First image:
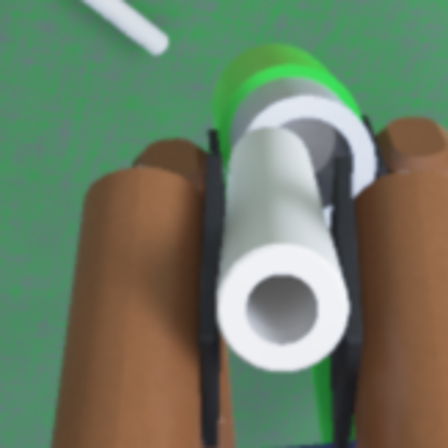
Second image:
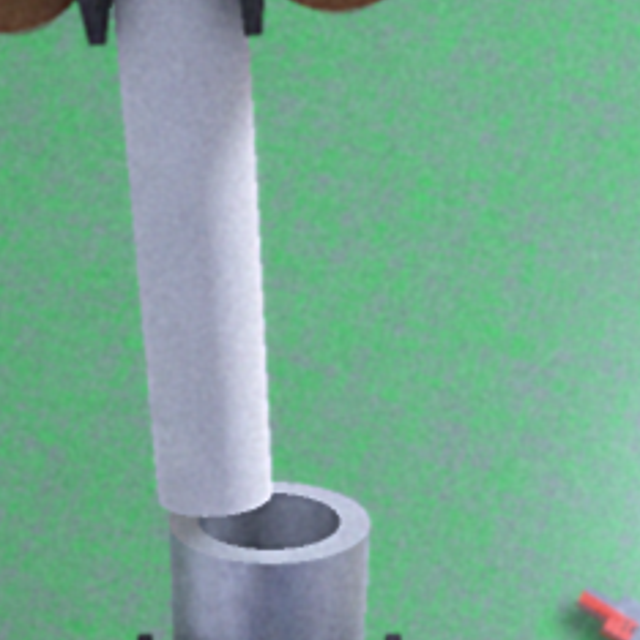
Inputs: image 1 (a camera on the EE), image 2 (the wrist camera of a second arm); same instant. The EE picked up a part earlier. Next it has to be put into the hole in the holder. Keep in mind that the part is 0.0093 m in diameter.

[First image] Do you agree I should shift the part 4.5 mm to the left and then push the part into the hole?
Not yet. That move goes the wrong way. Swing the part's tail end 3° to the right, pivoting on its leading end. Move the part 4.5 mm to the right. Then slide it straight in.
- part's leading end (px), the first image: [269, 165]
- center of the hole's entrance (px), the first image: [306, 165]
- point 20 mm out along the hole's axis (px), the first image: [325, 201]
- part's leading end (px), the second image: [215, 494]
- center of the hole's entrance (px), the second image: [269, 519]
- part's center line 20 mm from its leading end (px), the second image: [197, 246]
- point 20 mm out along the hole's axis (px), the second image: [271, 274]
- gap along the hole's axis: 1.9 mm
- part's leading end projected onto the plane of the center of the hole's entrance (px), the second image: [215, 516]
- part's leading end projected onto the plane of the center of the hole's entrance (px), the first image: [268, 162]

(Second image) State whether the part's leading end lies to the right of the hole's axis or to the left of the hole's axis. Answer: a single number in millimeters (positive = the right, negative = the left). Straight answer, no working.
-4.4

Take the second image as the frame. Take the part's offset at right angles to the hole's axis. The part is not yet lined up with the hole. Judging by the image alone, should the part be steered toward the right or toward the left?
Toward the right
